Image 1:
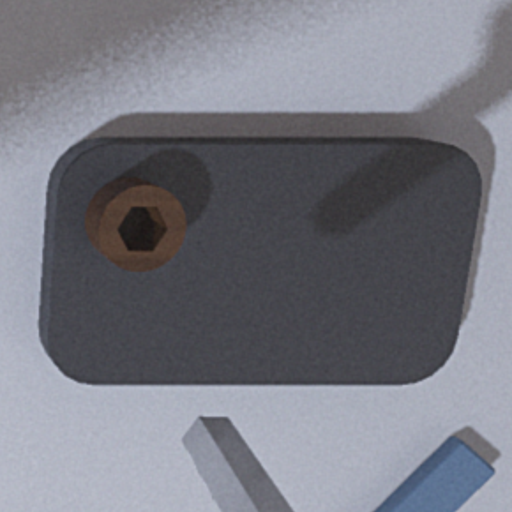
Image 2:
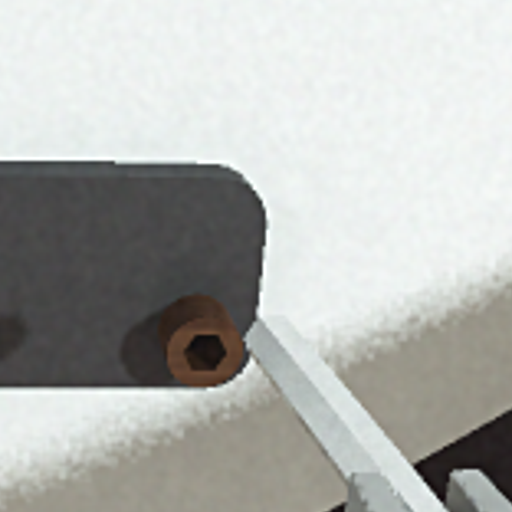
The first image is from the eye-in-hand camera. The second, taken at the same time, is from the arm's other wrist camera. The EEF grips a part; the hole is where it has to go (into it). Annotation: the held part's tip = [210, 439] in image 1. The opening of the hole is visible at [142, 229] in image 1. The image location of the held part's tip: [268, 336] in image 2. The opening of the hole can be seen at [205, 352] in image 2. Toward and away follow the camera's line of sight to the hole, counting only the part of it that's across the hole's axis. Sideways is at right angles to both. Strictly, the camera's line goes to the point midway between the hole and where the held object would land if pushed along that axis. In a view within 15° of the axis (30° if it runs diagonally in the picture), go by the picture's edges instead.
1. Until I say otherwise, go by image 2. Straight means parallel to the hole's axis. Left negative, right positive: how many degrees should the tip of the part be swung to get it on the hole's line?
5.6°

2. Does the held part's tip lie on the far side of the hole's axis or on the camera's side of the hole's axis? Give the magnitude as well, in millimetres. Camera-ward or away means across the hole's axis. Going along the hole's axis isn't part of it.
21 mm to the camera's side

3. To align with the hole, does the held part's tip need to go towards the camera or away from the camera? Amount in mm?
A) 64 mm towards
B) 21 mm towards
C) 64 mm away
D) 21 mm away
D

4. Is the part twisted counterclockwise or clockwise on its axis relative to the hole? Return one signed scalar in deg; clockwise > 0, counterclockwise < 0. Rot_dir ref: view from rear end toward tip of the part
0.0
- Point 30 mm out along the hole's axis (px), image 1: [194, 262]
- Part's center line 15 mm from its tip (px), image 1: [232, 474]
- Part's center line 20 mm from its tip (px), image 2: [315, 396]
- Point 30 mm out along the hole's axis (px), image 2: [237, 429]
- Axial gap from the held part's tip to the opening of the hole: 43 mm
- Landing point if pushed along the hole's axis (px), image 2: [213, 237]
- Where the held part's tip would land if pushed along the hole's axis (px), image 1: [134, 361]

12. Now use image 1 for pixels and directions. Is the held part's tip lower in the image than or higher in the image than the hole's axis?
Lower

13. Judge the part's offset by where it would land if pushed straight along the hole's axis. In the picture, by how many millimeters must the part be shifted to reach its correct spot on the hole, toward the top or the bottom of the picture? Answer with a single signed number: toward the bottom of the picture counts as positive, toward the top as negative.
-23 mm
